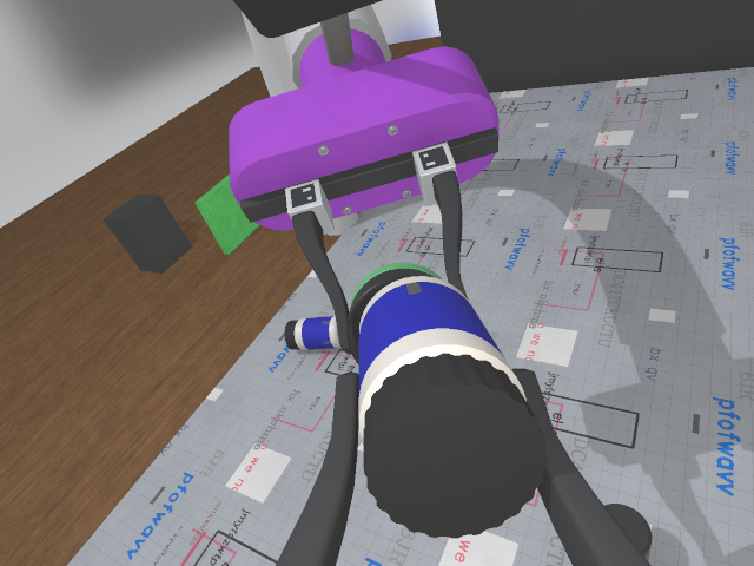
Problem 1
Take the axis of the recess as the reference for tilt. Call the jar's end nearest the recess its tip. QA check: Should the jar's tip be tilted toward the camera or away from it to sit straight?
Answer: The tip should be tilted 2° away from the camera.
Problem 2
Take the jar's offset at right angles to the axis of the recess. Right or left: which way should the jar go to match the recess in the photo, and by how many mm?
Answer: Left, 4.3 mm
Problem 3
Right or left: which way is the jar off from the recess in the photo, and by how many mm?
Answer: Right, 4.3 mm
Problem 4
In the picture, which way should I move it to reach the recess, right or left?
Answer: left
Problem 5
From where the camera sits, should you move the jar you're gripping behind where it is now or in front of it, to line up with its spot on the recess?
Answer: Behind
